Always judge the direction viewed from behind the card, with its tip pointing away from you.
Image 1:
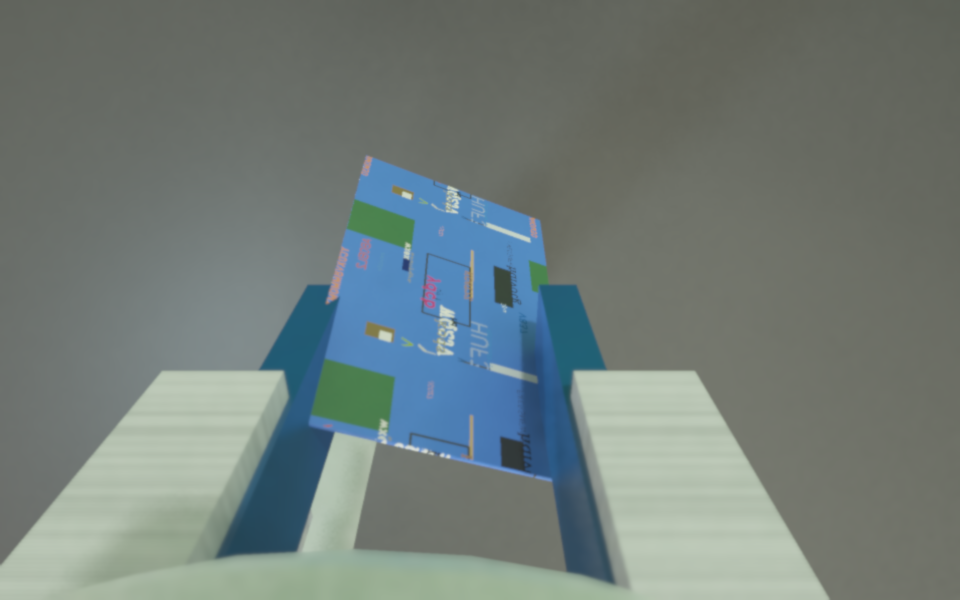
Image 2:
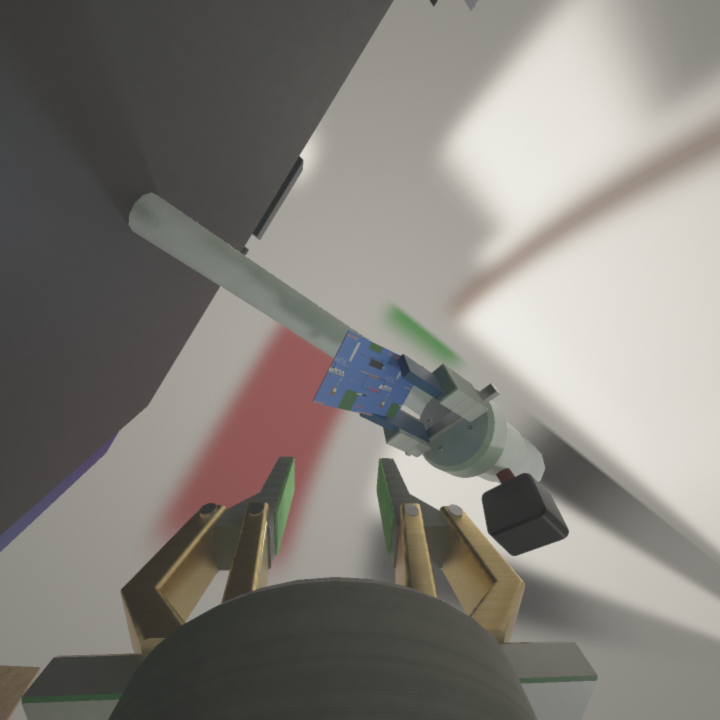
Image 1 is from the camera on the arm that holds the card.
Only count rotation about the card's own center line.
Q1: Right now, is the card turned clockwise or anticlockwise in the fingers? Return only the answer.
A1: Clockwise

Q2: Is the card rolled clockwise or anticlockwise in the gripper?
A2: Clockwise
